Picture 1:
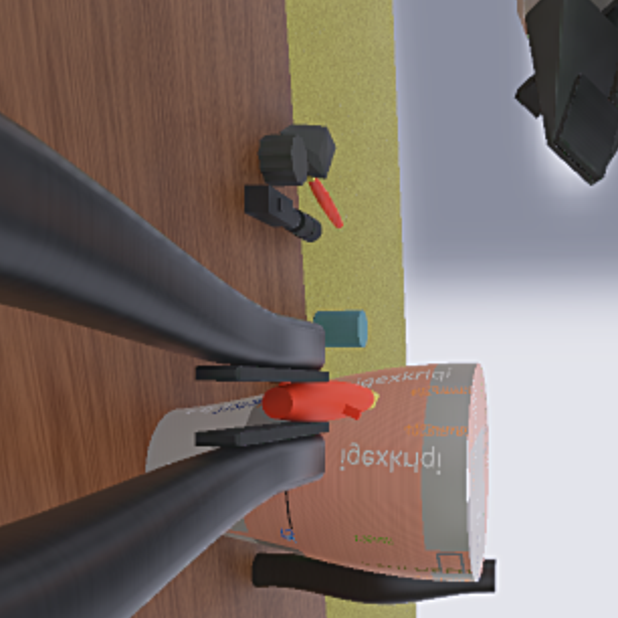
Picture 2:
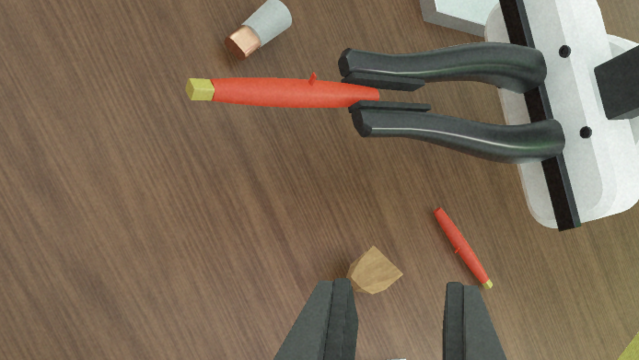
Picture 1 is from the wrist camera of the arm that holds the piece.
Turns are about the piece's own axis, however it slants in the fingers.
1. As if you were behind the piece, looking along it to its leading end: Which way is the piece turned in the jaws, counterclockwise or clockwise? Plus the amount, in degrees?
24 degrees clockwise
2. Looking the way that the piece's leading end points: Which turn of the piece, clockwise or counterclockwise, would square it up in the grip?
Counterclockwise
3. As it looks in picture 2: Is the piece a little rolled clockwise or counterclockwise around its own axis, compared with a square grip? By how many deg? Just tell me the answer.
24 degrees counterclockwise
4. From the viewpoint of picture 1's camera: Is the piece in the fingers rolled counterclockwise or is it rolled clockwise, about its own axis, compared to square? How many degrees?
24 degrees clockwise
